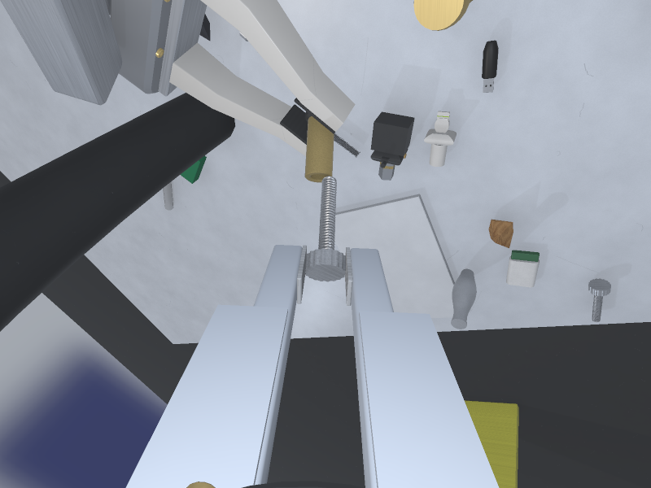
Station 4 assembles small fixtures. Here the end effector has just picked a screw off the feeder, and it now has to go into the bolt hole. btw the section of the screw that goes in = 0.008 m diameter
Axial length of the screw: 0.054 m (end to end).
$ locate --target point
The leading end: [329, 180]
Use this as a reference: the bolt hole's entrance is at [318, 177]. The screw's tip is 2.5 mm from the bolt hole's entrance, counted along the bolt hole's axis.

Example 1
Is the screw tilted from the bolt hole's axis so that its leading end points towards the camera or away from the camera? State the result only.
away
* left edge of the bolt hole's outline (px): [310, 177]
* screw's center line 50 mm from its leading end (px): [325, 265]
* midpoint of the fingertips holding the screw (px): [325, 257]
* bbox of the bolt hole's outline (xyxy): [310, 174, 326, 180]
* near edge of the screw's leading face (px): [329, 175]
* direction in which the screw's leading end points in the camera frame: [0.04, -0.87, 0.49]
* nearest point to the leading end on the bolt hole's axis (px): [318, 182]
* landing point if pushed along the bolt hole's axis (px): [329, 176]
